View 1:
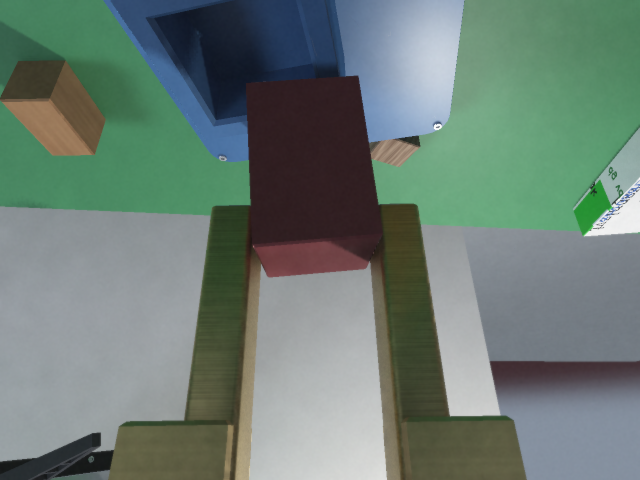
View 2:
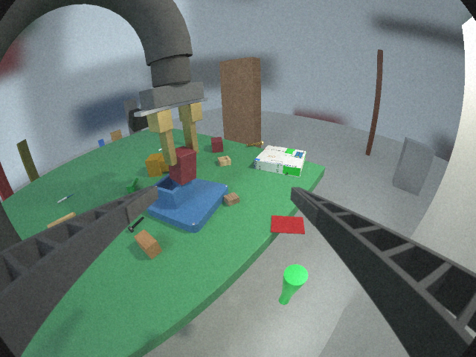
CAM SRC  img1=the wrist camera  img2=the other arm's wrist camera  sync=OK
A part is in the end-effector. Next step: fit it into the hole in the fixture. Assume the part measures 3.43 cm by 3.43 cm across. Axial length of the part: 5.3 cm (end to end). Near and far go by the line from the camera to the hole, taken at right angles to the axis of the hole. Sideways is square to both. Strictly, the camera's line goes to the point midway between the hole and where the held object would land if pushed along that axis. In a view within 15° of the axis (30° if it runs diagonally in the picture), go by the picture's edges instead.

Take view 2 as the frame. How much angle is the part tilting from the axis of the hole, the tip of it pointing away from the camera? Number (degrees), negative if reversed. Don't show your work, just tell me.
4
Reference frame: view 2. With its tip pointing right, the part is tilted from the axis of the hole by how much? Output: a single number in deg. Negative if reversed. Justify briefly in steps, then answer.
Tip at x=182, y=178
50 mm back along its center line: x=181, y=152
If it were straight, that would be at x=177, y=152
The difference has a component of 4.2 px right
At about 0.6 px/mm, that's 4.2 / 0.6 = 7.0 mm
Its rear end leans asin(7.0 / 50) = 8° that way, so its tip points left
Answer: -8
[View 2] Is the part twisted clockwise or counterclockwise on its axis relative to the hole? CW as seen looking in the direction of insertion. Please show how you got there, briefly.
Across its tip, its midline runs from x=175, y=181 to x=189, y=174
Matched to the hole, that would run from x=177, y=182 to x=188, y=174
So it's rolled about 12° clockwise
Answer: clockwise
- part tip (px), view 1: x=303, y=113
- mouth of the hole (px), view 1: x=247, y=68
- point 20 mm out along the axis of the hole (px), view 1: x=242, y=115
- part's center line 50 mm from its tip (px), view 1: x=316, y=250
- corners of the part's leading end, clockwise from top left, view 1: x=248, y=82, x=355, y=75, x=347, y=137, x=262, y=143
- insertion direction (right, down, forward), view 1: [-0.01, -0.89, 0.46]
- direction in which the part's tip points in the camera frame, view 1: [-0.09, -0.94, 0.33]
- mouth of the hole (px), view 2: x=170, y=181
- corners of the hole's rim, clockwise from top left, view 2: x=156, y=185, x=170, y=174, x=185, y=178, x=171, y=190
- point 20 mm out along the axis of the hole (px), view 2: x=168, y=172
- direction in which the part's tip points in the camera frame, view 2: [-0.12, 0.85, 0.52]
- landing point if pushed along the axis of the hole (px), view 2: x=183, y=180
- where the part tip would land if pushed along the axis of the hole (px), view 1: x=303, y=105
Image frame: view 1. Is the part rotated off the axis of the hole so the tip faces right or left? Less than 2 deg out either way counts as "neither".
left
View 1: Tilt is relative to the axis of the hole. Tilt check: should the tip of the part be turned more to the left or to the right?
right
